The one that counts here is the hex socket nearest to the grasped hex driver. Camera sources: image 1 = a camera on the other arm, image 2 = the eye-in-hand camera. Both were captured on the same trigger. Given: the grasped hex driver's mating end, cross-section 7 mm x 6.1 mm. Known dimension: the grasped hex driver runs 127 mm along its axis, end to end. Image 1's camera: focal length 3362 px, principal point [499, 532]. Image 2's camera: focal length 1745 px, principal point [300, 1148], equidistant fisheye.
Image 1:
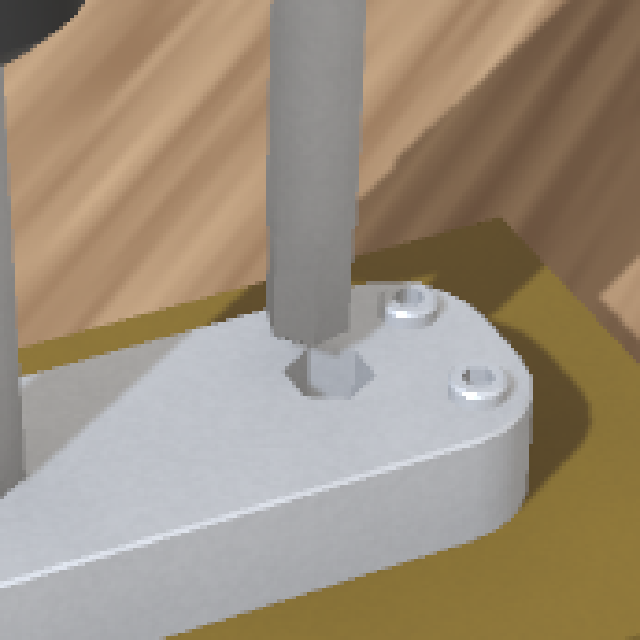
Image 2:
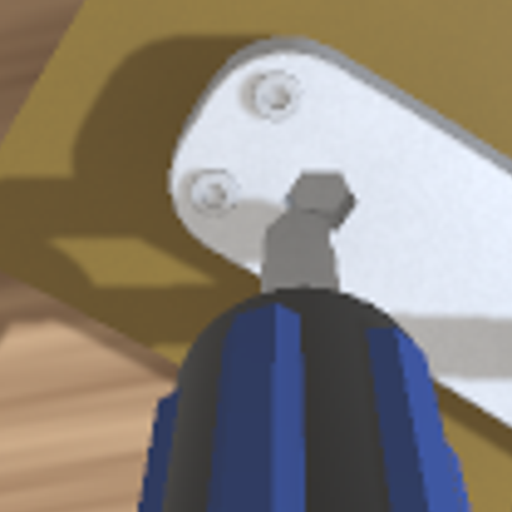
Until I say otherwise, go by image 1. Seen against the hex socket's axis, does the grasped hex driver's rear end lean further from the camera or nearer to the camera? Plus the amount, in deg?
0.9° nearer
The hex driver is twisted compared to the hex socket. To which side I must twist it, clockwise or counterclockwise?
Counterclockwise
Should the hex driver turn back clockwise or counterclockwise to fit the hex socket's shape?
counterclockwise
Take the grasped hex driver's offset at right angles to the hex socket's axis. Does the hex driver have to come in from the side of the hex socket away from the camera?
Yes
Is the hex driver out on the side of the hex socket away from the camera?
Yes
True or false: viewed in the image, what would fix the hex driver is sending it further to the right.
True
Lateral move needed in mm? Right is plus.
2 mm
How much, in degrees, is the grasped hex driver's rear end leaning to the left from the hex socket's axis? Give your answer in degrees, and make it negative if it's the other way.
-1.0
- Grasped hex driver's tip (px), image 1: [307, 323]
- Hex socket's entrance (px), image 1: [329, 373]
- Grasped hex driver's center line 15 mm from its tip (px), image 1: [313, 166]
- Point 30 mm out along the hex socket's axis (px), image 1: [335, 44]
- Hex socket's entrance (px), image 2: [320, 201]
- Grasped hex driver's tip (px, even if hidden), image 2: [298, 238]
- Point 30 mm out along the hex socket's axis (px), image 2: [325, 290]
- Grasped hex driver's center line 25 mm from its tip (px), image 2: [301, 310]
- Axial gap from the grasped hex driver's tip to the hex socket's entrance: 2 mm
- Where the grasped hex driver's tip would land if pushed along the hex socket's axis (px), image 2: [298, 232]
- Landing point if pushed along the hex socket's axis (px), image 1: [307, 346]
